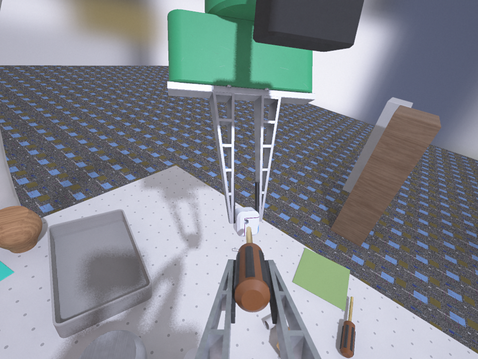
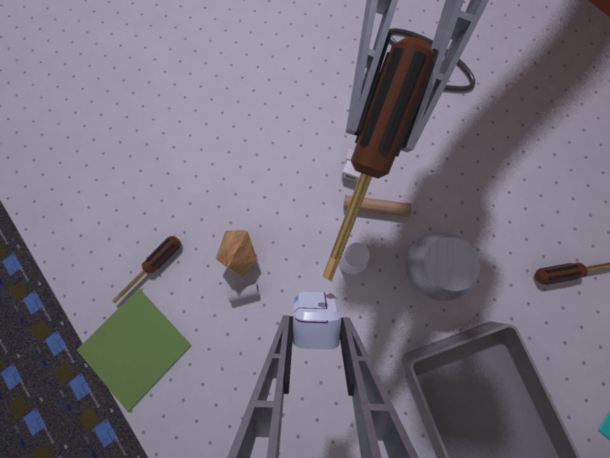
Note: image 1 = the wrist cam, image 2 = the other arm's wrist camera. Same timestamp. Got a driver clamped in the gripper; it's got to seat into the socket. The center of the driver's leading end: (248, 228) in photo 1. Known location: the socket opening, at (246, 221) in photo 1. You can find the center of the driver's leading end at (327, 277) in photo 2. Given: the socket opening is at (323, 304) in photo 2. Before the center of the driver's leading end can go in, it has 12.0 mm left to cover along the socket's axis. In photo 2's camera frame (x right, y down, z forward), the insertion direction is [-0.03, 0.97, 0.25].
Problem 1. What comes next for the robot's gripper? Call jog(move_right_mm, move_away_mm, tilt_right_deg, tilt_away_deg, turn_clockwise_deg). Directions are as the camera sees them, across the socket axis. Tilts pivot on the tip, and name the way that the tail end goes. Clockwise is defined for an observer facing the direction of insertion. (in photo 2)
jog(-1.3, -2.1, -16, 0, 0)

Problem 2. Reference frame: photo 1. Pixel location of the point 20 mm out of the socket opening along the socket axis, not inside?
(253, 229)

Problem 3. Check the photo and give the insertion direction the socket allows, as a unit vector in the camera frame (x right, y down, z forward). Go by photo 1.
[-0.26, -0.14, 0.96]

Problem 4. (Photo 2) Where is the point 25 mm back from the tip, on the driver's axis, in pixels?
(347, 225)

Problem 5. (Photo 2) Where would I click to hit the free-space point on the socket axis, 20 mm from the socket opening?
(325, 262)

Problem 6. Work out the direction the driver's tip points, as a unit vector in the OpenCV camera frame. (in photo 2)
[-0.31, 0.91, 0.26]

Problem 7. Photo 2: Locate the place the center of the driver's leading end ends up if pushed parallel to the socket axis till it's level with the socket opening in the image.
(326, 302)

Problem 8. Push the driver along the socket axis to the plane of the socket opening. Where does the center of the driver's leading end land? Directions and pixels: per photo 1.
(244, 224)
